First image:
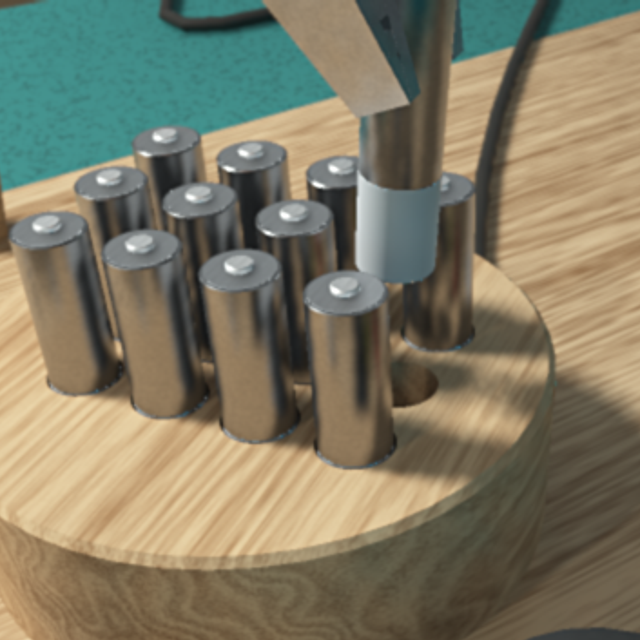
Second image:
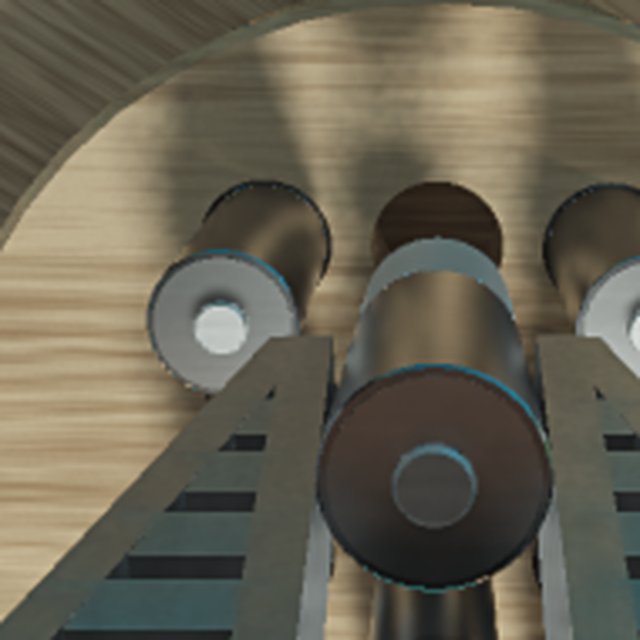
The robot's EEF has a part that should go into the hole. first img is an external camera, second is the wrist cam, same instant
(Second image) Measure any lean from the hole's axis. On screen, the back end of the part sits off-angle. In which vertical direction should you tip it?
Down
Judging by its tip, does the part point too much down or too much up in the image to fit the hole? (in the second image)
down
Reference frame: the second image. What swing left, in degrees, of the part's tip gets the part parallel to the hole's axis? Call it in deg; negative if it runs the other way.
0
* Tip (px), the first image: (395, 264)
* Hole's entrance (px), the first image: (399, 384)
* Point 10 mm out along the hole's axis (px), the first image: (397, 341)
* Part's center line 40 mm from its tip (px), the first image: (407, 39)
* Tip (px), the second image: (437, 310)
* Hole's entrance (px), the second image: (437, 246)
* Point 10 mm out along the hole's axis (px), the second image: (437, 268)
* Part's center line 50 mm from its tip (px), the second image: (434, 481)
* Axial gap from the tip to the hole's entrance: 26 mm
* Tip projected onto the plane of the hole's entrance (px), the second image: (437, 246)
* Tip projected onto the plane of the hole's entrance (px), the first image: (399, 384)
